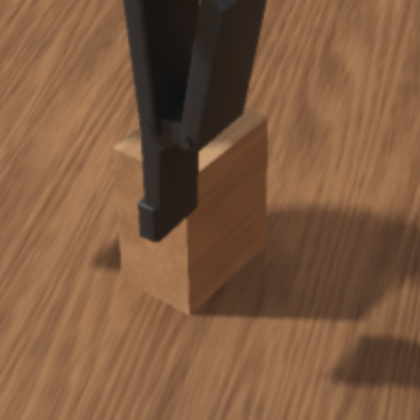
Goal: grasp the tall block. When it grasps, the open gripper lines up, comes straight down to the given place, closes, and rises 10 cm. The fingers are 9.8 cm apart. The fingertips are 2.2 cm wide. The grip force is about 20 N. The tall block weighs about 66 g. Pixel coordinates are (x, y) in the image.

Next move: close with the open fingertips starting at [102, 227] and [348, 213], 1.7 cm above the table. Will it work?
Yes
